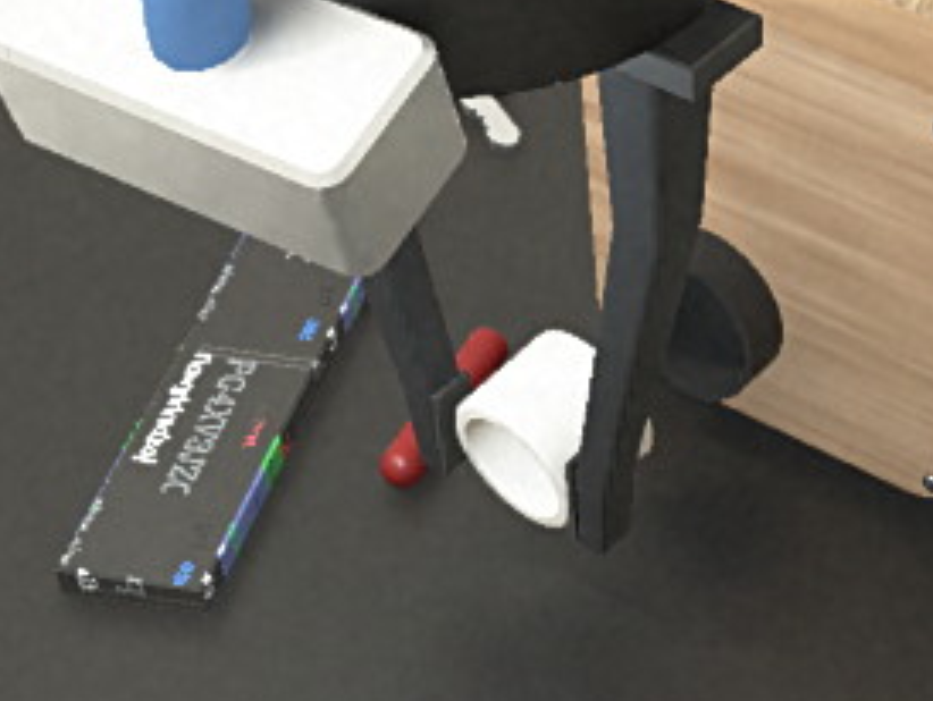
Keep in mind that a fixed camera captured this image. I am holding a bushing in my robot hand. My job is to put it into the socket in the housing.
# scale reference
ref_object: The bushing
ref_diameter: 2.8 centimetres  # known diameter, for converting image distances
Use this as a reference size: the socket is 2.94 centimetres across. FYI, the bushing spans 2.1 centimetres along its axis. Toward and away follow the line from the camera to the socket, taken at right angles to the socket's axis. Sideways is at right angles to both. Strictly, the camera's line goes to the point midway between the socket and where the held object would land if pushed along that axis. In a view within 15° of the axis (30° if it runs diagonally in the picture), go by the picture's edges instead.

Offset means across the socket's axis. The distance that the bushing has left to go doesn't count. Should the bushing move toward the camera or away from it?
away
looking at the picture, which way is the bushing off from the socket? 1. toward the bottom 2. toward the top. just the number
2
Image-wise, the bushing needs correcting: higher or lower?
Lower
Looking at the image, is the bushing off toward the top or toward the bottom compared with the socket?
It's off toward the top of the image.
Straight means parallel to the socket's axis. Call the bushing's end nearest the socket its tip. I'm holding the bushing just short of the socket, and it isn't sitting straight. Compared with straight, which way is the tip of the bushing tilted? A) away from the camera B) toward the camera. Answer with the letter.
B
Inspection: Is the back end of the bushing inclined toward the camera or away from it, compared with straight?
The back end is inclined 10° away from the camera.
